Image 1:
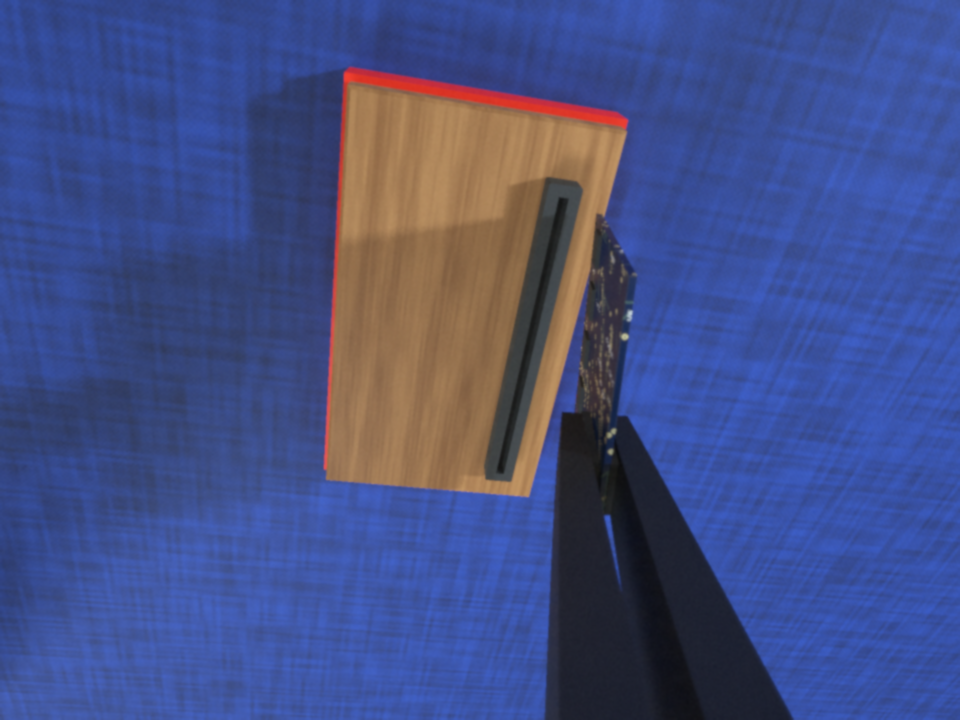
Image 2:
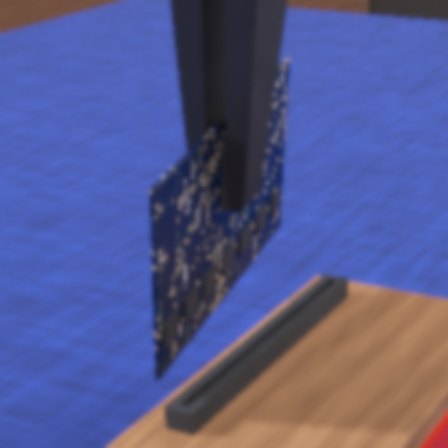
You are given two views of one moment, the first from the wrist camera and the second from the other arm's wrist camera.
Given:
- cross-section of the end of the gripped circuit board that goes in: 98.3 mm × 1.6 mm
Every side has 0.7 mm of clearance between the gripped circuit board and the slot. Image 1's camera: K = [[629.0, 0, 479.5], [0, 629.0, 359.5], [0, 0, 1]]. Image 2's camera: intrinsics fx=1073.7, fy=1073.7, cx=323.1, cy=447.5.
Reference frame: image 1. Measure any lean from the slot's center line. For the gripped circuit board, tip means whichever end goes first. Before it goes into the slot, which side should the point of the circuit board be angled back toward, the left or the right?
It should be angled back toward the left.
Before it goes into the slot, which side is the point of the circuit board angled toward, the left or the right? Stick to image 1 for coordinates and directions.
It's angled toward the right.
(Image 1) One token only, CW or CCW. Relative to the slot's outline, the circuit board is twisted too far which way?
CCW
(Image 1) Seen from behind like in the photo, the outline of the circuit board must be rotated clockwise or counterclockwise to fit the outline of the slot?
clockwise
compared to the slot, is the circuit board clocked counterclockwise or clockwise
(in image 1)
counterclockwise
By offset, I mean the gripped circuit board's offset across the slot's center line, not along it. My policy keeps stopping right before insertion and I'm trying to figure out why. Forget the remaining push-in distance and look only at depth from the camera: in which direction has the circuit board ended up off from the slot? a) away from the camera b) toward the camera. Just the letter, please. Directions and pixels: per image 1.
a
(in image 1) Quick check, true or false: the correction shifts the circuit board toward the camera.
True
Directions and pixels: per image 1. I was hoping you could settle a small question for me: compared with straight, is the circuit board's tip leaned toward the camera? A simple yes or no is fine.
No
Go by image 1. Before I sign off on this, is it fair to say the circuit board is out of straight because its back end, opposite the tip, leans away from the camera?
No
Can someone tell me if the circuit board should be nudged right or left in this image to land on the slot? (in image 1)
It should be nudged left.
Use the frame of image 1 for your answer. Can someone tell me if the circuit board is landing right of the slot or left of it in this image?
It's landing right of it.
